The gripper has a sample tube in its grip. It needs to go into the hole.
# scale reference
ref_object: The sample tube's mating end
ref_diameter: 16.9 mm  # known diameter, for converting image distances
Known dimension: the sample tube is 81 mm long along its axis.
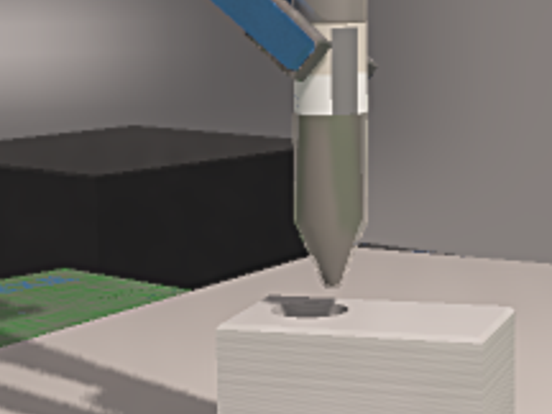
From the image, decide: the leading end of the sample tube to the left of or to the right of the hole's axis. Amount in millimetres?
right, 5.3 mm
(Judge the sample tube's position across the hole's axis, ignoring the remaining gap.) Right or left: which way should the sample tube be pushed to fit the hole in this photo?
It should be pushed to the left.
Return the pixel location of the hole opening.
[309, 309]
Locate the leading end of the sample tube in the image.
[332, 285]
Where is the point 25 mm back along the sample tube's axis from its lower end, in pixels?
[330, 178]
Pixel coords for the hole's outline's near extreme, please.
[309, 317]
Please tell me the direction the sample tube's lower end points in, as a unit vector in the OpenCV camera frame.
[0.02, 0.99, 0.16]
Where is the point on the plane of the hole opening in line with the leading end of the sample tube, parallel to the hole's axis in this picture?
[332, 309]
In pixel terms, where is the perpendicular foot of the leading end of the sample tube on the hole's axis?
[309, 286]
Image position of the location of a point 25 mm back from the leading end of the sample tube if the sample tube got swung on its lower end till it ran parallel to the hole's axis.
[330, 178]
